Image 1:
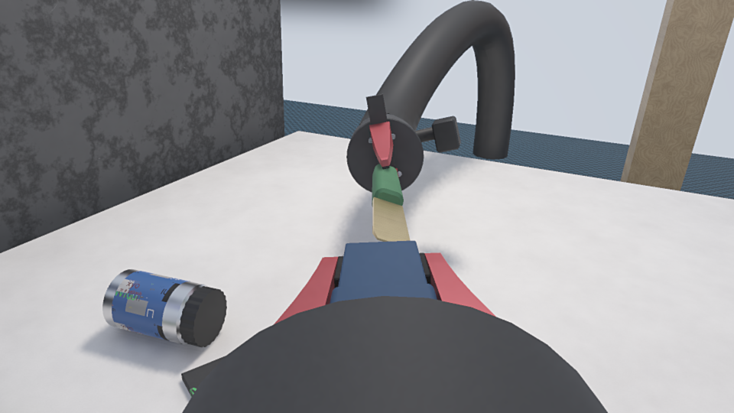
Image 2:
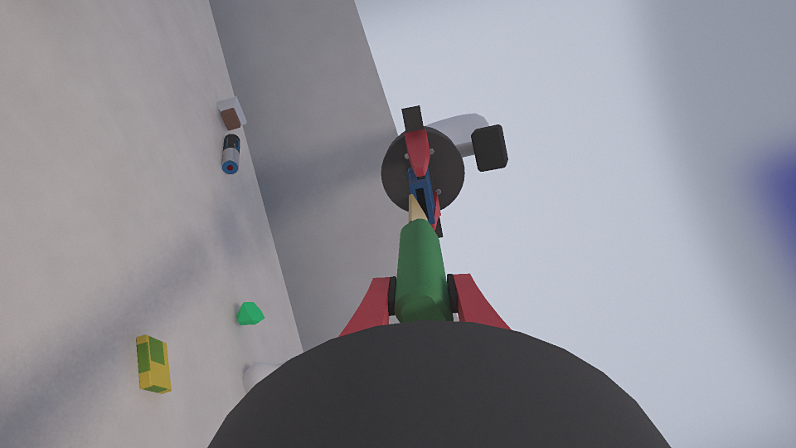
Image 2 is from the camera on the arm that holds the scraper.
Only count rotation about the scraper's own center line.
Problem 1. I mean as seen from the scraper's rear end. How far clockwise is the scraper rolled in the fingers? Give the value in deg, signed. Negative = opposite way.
-28
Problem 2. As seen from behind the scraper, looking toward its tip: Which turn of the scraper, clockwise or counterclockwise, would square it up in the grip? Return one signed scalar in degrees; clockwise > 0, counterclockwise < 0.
28
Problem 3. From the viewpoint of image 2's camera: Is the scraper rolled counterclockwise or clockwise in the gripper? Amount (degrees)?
counterclockwise, 28°
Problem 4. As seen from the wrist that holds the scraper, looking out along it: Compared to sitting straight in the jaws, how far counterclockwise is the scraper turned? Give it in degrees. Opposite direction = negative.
28
